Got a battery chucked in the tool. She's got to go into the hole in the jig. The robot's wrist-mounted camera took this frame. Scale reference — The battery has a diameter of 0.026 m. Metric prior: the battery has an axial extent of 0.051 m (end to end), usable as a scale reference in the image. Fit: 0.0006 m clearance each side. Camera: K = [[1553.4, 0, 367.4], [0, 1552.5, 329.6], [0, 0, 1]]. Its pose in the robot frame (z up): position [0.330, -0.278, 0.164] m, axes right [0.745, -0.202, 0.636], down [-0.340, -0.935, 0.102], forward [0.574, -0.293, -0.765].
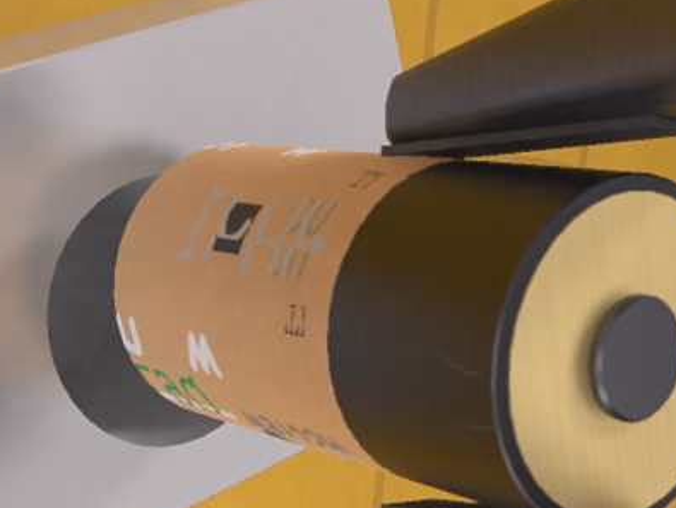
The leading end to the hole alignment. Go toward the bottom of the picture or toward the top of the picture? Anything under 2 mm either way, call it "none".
down
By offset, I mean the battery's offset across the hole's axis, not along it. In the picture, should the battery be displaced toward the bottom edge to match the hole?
Yes
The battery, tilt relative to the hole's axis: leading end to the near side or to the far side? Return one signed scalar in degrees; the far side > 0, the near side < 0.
0
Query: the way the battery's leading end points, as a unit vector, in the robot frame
[0.02, 0.03, -1.00]
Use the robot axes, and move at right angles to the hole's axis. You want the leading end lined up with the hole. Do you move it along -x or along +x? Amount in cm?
0.25 cm -x
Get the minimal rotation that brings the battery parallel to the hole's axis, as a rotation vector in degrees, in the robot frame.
[-2, 1, 0]
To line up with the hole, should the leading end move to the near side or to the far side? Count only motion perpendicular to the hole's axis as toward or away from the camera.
near side
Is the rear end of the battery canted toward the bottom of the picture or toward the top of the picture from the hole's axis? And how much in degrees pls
2 deg down
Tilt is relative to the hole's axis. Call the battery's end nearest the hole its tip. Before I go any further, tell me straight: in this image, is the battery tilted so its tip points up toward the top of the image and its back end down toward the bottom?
Yes
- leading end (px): [231, 280]
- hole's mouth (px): [170, 311]
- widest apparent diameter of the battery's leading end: 272 px
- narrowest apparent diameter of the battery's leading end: 224 px
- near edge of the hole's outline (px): [49, 294]
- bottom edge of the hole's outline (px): [149, 446]
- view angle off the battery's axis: 35 deg
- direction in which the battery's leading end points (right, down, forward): [-0.63, -0.13, 0.77]
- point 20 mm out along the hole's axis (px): [291, 332]
